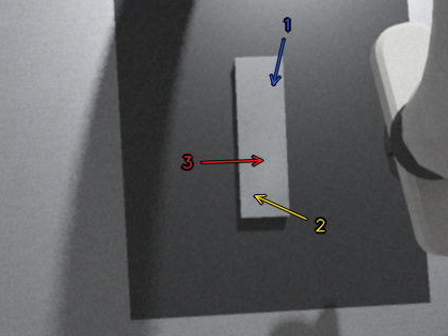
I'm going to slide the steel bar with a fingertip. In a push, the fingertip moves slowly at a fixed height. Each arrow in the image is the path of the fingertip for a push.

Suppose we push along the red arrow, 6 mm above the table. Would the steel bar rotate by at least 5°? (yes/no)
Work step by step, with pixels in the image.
The push goes from (201, 162) to (261, 160).
In the image, it goes mostly right.
The center of mass is at (261, 137).
The push's line passes below the center of mass.
Pushing right, below the center of mass, turns it counterclockwise.
Answer: yes
